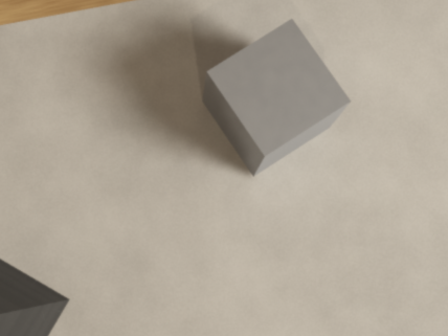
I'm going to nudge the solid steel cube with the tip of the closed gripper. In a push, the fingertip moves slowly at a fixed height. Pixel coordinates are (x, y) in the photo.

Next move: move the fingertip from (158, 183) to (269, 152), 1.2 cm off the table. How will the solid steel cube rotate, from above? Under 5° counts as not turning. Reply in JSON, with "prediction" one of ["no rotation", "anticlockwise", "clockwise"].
{"prediction": "anticlockwise"}
